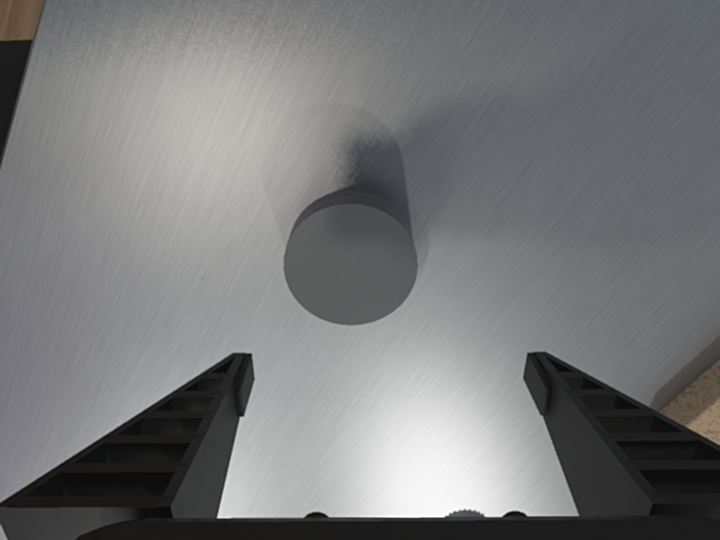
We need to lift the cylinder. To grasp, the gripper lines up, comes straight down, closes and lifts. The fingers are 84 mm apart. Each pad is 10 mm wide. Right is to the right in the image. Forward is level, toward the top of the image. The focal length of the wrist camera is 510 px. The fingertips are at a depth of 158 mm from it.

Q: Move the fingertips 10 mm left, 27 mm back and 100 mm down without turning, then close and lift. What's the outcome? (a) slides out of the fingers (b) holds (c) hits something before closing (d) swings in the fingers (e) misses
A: b

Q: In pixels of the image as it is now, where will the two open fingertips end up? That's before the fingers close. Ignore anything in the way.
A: [275, 291] and [439, 290]

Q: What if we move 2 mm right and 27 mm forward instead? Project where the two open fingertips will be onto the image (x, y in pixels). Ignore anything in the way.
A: [251, 289] and [543, 289]

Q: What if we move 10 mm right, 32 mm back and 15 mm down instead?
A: [296, 412] and [526, 411]

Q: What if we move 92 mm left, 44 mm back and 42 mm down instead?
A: [61, 393] and [261, 393]

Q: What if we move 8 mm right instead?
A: [281, 364] and [551, 363]

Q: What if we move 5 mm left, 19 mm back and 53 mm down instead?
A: [268, 325] and [467, 325]

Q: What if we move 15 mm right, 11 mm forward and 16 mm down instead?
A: [306, 309] and [560, 308]

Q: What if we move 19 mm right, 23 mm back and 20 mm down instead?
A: [322, 385] and [552, 385]

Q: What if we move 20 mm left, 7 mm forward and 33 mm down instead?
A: [213, 295] and [445, 295]
